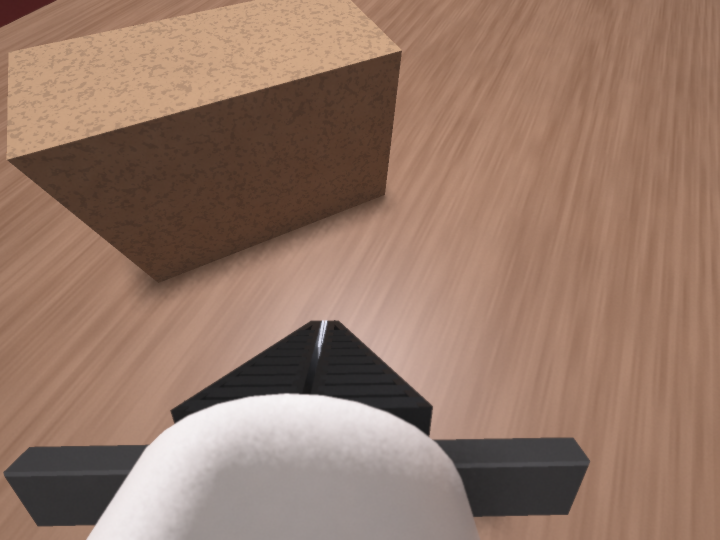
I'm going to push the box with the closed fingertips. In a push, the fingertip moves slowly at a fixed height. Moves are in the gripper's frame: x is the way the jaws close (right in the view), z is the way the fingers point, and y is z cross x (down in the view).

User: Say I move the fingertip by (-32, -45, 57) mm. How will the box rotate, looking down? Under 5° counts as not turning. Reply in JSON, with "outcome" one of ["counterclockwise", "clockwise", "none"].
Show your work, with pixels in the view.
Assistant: The push goes from (325, 337) to (260, 180).
In the view, it goes mostly up.
The center of mass is at (241, 140). Projected to the push's height, it's at (251, 167).
The push's line passes through the center of mass.
Pushing up, through the center of mass, slides it with almost no turn.
Answer: {"outcome": "none"}

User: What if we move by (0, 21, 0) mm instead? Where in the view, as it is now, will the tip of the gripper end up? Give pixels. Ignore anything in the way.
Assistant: (328, 385)
